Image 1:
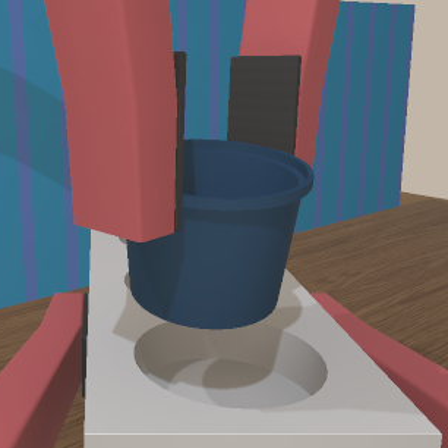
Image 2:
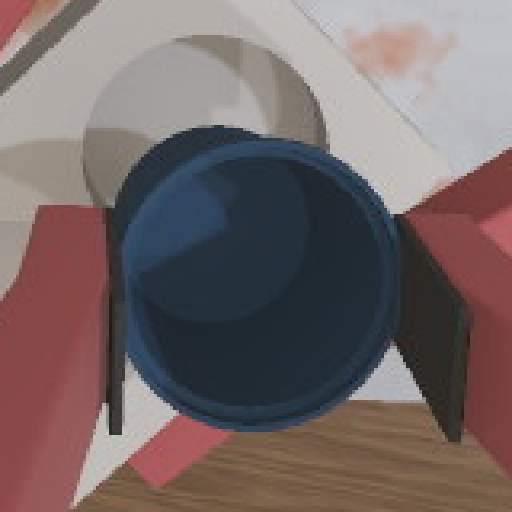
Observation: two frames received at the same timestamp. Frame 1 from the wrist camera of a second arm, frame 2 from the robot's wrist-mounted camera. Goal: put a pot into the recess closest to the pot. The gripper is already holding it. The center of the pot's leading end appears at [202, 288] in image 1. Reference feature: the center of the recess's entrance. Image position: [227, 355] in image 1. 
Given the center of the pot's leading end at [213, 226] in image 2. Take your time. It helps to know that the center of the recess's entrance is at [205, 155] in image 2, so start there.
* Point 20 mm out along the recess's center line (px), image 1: [231, 264]
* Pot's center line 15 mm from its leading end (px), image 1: [206, 223]
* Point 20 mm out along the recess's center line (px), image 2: [221, 200]
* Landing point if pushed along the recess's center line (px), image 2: [203, 196]
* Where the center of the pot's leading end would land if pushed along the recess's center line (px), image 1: [200, 344]

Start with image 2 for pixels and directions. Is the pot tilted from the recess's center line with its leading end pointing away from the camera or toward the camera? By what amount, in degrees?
3.6° away

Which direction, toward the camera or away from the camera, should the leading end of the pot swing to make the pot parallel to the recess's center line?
Toward

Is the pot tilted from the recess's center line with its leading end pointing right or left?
Left

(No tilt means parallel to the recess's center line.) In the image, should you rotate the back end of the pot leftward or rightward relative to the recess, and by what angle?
Leftward, 7.5°

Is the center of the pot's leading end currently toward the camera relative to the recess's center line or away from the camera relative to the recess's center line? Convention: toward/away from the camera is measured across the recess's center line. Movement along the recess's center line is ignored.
Away

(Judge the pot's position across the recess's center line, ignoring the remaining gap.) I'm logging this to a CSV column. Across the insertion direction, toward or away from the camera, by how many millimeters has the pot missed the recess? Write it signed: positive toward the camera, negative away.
-6.5
